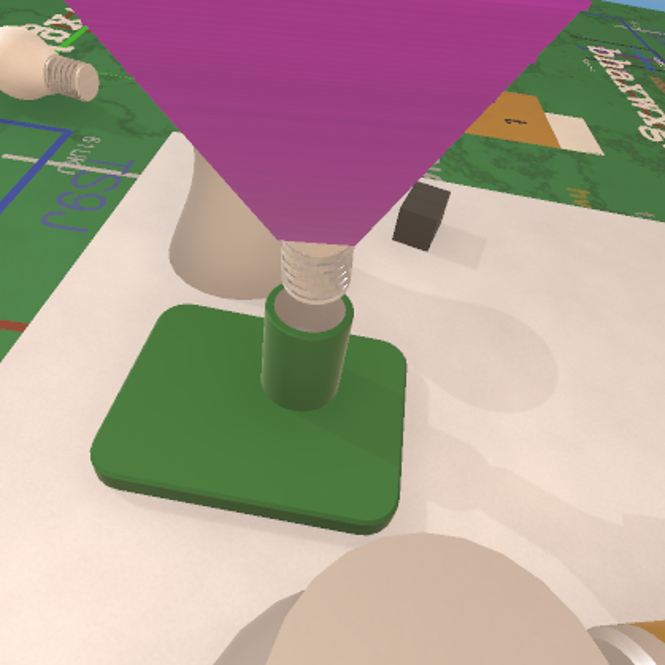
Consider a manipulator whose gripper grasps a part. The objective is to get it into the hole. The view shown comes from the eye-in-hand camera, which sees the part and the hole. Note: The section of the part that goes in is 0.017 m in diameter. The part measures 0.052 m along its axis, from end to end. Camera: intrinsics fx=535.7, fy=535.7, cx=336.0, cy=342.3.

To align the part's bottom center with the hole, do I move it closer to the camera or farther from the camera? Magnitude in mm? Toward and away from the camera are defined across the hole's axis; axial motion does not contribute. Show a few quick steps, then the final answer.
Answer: Bottom at [316, 280], hole at [310, 306]
Gap along the axis ≈ 8.0 mm
Pushed straight in, it lands at [312, 304]
Its miss has a component of 2.6 px farther from the camera
Scale that way ≈ 2.67 px/mm
Offset = 2.6 / 2.67 = 1.0 mm
Answer: 1.0 mm closer

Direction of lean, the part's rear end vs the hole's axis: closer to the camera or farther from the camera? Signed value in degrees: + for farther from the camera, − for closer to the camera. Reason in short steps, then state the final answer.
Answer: If it were straight, the part would be seen about 50° from end-on
It's seen about 43° from end-on
Its rear end leans 50 - 43 = 7° closer to the camera, so its bottom points farther from the camera
Answer: -7

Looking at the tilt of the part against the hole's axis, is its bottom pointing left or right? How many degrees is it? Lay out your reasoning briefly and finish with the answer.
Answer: Bottom at [316, 280]
10 mm back along its center line: [317, 250]
If it were straight, that would be at [320, 247]
The difference has a component of 2.9 px left
At about 4.36 px/mm, that's 2.9 / 4.36 = 0.7 mm
Its rear end leans asin(0.7 / 10) = 4° that way, so its bottom points right
Answer: 4° right
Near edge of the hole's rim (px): [306, 331]
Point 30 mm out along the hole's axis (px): [324, 204]
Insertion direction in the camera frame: [-0.13, 0.68, 0.72]
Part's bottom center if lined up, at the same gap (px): [313, 282]
